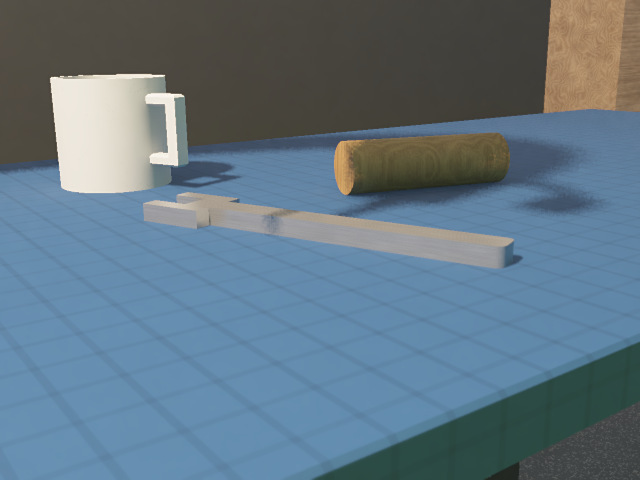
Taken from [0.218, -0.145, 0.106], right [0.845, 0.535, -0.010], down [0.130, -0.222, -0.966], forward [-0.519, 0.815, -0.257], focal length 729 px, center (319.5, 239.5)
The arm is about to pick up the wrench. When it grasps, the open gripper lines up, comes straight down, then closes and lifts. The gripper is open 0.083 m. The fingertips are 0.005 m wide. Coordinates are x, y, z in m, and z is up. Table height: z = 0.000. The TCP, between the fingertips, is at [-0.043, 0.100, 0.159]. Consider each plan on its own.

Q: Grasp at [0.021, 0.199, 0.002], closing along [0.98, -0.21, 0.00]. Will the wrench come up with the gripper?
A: No

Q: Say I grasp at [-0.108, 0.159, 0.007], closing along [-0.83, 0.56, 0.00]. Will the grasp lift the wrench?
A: No

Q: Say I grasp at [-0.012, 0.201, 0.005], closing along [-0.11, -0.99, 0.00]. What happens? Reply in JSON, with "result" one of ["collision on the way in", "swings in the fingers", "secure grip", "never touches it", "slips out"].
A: {"result": "secure grip"}

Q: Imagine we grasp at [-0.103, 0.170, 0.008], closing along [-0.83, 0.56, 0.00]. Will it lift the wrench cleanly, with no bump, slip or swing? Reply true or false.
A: false

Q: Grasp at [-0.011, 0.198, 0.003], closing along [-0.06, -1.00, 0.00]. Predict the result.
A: It's held firmly, and lifts cleanly.

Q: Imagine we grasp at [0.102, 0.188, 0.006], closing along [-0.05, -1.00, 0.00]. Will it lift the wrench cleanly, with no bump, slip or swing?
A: No

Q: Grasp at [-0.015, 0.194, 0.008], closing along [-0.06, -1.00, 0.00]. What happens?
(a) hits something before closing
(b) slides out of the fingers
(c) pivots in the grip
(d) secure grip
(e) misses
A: d
